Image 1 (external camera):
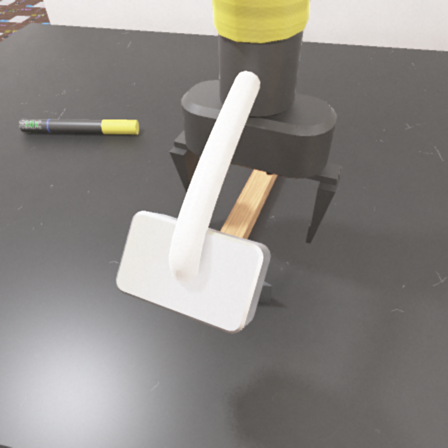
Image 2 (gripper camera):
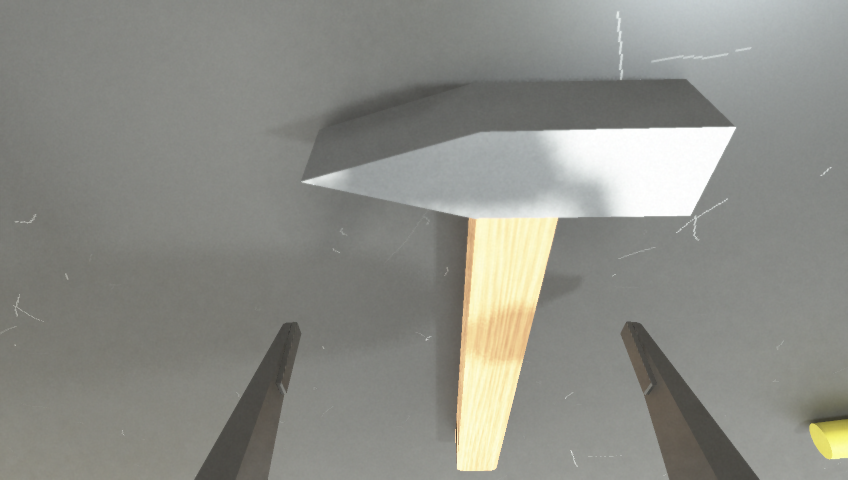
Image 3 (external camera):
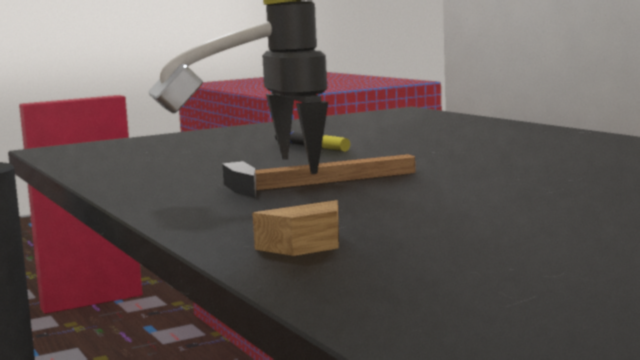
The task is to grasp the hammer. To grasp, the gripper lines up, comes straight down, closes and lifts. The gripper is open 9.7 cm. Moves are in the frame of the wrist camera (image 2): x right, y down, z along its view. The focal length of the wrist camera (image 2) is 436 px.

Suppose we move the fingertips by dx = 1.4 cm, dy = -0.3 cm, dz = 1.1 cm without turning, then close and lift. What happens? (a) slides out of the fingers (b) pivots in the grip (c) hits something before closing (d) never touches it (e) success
e
